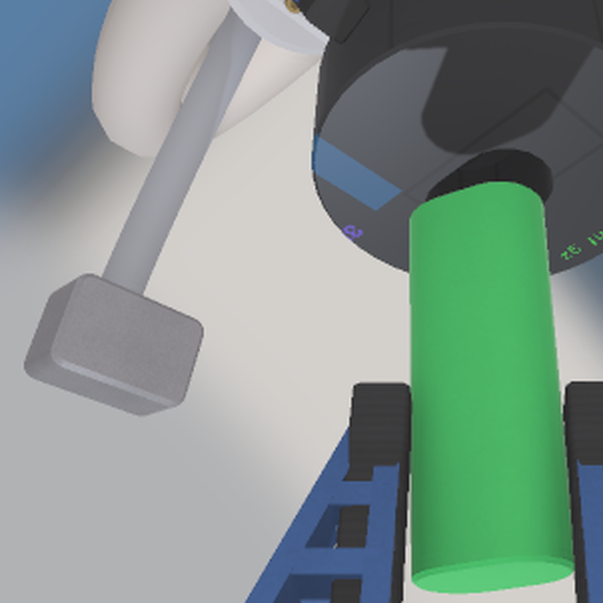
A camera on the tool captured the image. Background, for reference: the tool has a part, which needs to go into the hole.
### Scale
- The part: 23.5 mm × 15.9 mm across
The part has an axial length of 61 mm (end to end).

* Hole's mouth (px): (488, 196)
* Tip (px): (475, 213)
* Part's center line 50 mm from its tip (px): (489, 500)
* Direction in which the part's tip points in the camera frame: [-0.04, -0.87, 0.49]
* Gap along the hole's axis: 15.5 mm
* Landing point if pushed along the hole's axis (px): (471, 150)
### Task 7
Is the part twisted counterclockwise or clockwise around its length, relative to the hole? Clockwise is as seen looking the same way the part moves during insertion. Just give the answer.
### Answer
Clockwise
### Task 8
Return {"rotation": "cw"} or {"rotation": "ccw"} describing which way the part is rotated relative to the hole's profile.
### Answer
{"rotation": "cw"}
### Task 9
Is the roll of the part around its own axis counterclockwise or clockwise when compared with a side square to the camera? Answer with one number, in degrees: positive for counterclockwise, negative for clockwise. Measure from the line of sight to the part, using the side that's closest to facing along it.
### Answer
24.0
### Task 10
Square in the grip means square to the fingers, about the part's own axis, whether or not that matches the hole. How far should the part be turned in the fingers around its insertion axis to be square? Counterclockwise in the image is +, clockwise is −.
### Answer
-24.7°
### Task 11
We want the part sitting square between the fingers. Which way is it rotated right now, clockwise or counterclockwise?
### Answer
Right now it's rotated counterclockwise, by 24.7°.
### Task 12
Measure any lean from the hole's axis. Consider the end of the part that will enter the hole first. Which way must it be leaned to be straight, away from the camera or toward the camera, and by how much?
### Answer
Away from the camera, 7.6°
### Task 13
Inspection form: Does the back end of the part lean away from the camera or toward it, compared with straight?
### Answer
The back end leans 7.6° away from the camera.
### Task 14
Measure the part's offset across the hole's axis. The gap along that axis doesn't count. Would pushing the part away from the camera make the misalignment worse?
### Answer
No
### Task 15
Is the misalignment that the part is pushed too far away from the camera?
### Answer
No
